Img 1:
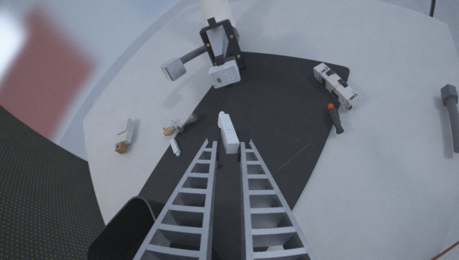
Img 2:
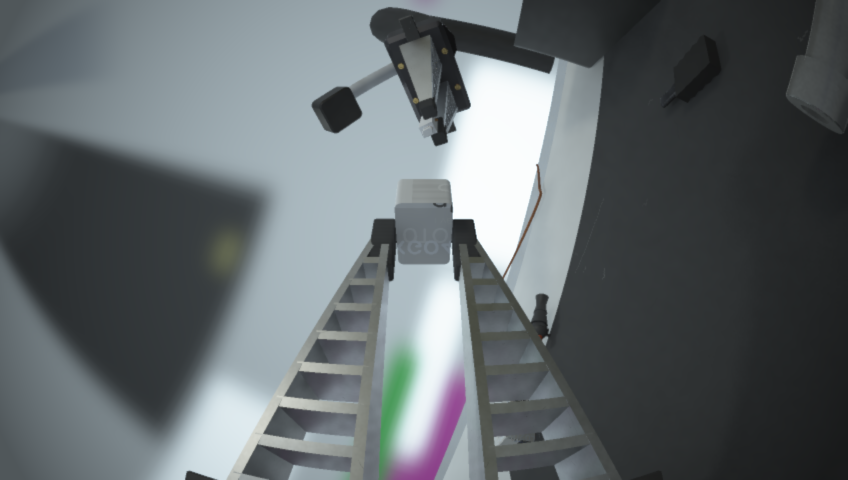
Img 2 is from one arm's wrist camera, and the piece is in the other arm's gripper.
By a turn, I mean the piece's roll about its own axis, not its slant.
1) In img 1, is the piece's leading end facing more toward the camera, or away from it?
Away
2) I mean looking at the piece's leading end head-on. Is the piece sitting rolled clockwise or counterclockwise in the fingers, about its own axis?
Counterclockwise
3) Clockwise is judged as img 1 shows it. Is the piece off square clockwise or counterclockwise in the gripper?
Clockwise
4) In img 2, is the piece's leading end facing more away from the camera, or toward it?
Toward
